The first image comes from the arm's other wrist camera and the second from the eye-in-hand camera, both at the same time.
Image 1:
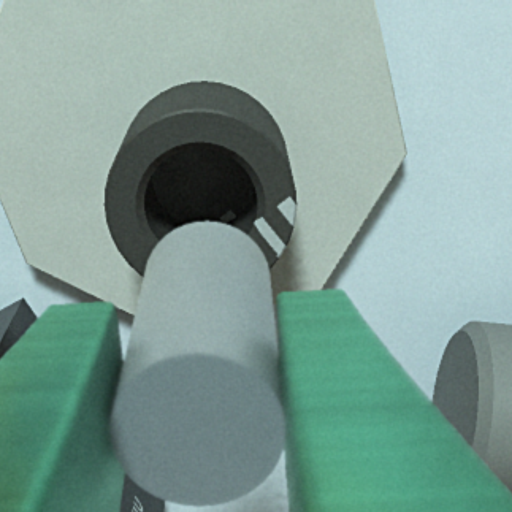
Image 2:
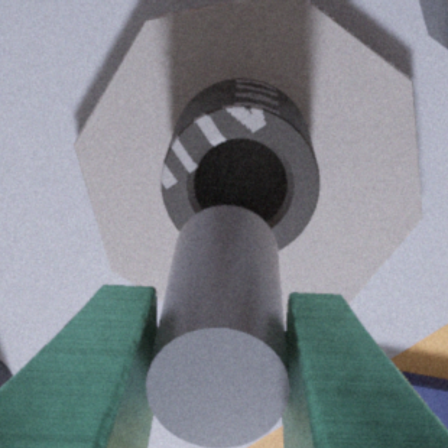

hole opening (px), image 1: [200, 207]
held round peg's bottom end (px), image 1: [207, 282]
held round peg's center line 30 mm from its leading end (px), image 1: [200, 391]
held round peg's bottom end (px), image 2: [226, 255]
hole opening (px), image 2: [240, 187]
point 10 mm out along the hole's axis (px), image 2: [240, 205]
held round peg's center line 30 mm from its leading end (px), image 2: [220, 353]
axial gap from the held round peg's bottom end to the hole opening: 33.1 mm
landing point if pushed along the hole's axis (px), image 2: [230, 186]
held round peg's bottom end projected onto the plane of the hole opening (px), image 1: [212, 207]
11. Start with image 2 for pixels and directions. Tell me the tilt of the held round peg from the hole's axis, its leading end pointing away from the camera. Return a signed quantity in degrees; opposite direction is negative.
0
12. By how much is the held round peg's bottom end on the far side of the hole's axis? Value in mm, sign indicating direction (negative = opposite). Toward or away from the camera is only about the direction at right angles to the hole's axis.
0.0
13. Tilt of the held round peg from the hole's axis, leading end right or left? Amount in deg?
0°
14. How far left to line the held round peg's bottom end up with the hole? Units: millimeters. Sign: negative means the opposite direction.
-1.8
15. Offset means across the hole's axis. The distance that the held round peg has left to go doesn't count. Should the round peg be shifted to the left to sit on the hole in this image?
No
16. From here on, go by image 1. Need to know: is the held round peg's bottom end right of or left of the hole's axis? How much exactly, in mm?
right, 1.8 mm
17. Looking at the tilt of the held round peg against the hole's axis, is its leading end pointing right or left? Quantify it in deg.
0°
